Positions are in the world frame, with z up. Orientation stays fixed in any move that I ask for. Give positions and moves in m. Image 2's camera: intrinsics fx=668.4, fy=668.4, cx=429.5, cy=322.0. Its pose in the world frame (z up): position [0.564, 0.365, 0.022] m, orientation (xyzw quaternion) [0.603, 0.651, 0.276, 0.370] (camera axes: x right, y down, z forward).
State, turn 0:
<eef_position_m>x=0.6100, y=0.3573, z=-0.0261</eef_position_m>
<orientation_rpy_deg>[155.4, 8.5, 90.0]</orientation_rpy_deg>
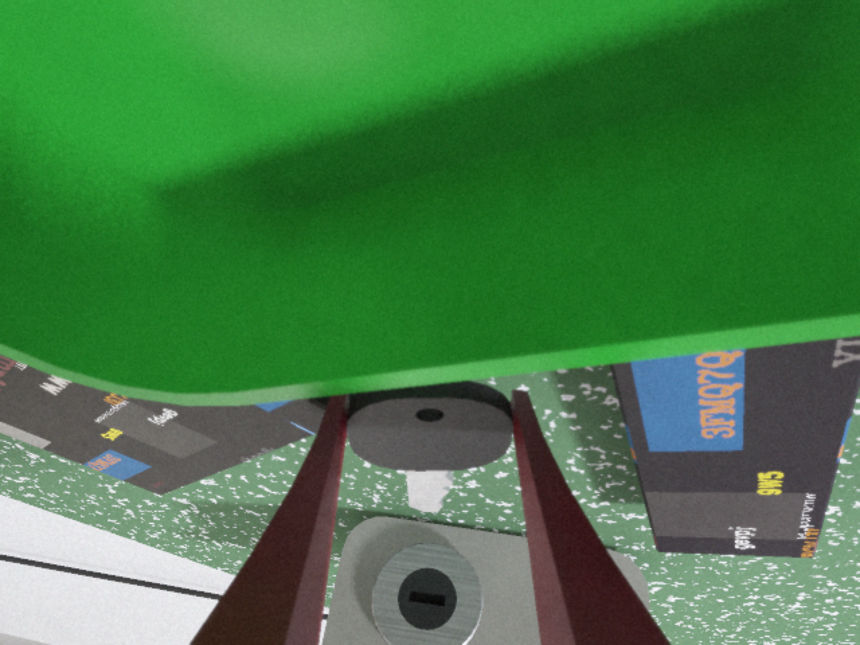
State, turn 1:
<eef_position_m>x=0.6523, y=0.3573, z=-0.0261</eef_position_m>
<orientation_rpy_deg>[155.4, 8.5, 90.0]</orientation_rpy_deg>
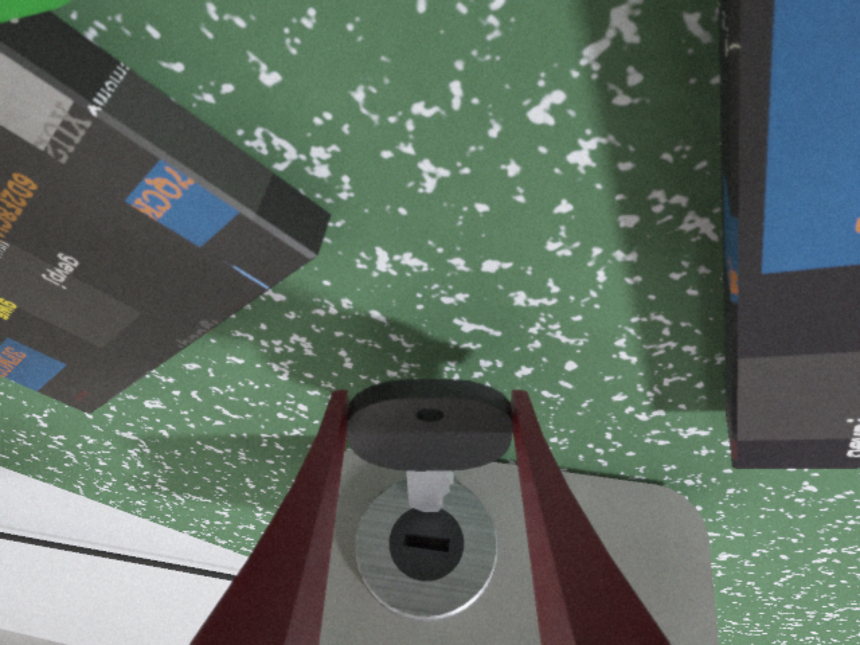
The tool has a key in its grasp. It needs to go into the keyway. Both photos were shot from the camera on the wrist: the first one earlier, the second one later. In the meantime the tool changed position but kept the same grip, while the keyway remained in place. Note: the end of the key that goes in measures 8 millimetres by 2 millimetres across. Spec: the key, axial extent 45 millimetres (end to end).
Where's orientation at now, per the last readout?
[155.4, 8.5, 90.0]

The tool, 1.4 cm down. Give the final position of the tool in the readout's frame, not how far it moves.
x=0.6523, y=0.3573, z=-0.0401

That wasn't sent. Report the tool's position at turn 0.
x=0.6100, y=0.3573, z=-0.0261
